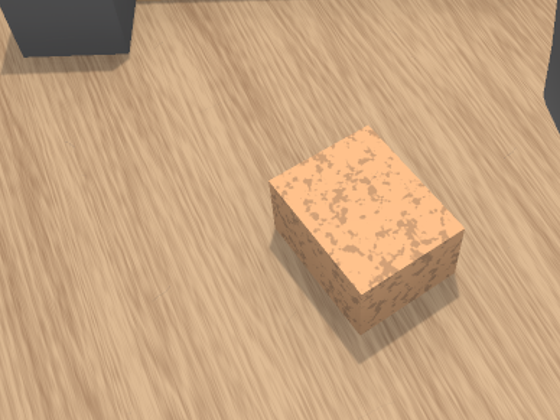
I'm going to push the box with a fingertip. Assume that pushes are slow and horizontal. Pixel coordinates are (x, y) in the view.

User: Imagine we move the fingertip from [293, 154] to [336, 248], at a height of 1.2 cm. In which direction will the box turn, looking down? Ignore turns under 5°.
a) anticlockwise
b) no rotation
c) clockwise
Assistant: a

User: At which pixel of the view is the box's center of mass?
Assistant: [364, 228]

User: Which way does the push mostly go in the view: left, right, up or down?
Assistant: down
